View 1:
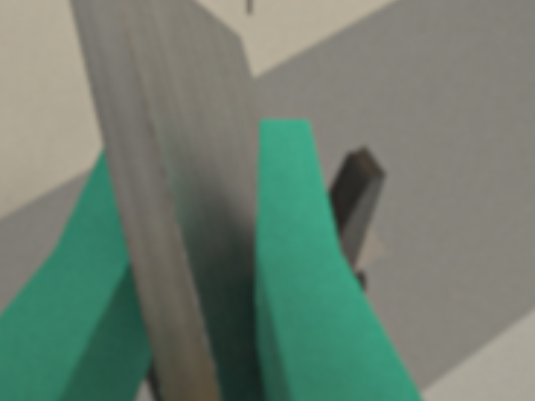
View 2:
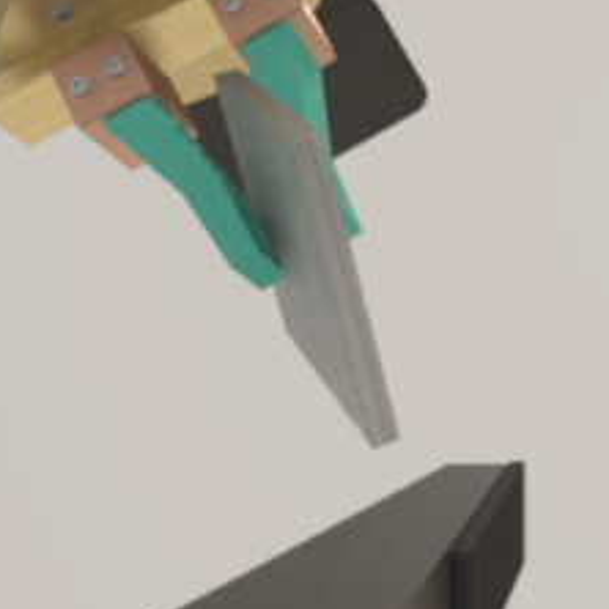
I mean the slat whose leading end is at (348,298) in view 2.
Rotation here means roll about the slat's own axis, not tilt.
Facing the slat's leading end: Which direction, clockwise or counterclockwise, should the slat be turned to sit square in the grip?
counterclockwise

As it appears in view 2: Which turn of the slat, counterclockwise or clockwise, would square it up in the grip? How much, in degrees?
counterclockwise, 17.5°

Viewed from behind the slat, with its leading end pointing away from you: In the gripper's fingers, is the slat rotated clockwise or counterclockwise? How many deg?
counterclockwise, 17.5°
